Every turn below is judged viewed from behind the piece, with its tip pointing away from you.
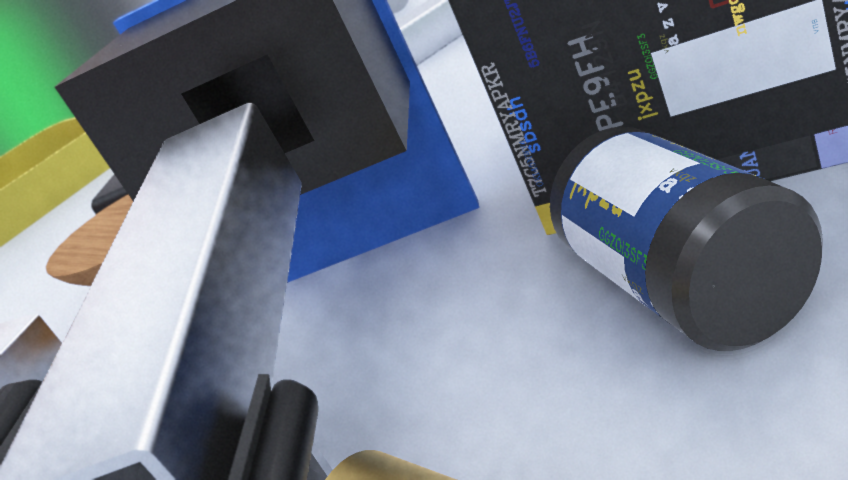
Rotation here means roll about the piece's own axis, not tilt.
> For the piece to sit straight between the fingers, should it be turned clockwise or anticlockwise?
Clockwise
